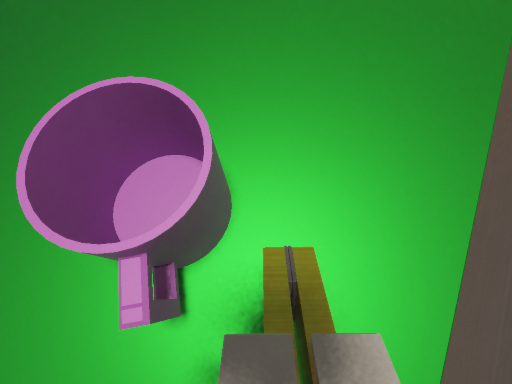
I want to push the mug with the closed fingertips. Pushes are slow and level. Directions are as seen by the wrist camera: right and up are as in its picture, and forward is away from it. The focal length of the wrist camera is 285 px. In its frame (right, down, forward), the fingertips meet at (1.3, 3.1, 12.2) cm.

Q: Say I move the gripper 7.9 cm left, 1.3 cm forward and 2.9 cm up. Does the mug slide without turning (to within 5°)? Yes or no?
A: No
